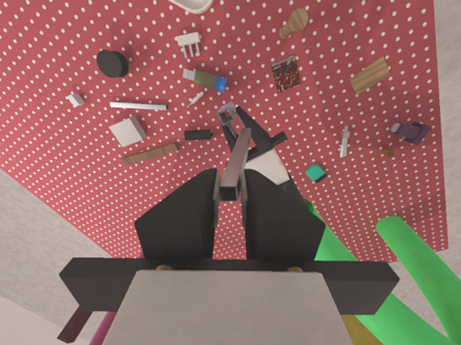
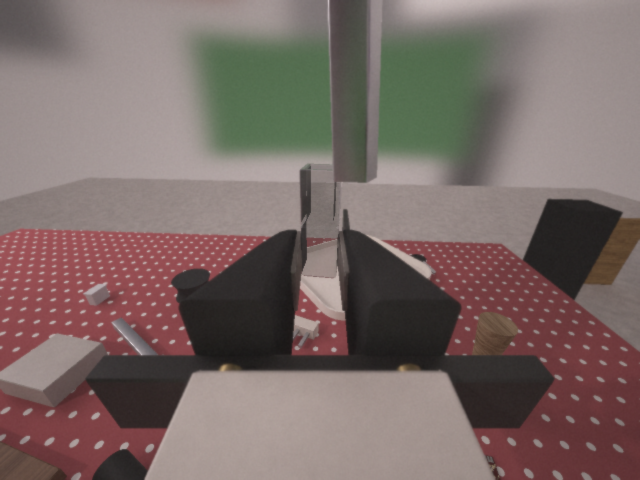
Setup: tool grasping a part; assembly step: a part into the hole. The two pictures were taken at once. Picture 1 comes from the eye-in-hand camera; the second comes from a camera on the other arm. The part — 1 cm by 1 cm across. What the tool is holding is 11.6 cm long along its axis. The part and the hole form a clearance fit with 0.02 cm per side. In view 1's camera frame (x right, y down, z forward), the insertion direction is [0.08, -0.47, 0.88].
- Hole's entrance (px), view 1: (225, 116)
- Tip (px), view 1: (246, 132)
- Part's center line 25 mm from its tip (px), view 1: (244, 140)
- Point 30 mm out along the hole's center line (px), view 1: (222, 123)
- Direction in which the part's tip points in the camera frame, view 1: [0.16, -0.46, 0.87]
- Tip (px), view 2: (355, 179)
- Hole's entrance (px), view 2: (322, 166)
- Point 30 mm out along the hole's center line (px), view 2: (323, 73)
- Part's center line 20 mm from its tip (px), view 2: (355, 100)
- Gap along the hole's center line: 0.6 mm
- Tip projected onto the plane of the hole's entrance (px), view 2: (355, 181)
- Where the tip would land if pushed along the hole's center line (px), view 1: (246, 132)
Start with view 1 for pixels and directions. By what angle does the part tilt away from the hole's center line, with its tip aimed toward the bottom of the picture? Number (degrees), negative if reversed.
0
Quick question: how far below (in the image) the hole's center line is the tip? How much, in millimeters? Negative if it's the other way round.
16.3
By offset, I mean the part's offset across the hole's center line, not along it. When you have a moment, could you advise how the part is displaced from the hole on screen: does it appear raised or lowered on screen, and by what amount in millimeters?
Lowered, 16.3 mm
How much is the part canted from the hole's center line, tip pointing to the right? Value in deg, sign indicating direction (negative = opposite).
4
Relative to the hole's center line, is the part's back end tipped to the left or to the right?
Left
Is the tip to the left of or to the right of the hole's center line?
Right
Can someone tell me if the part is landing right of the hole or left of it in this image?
It's landing right of it.
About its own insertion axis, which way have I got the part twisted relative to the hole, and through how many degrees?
Clockwise, through 20 degrees.
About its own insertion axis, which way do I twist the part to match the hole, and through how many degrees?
Counterclockwise, through 20 degrees.
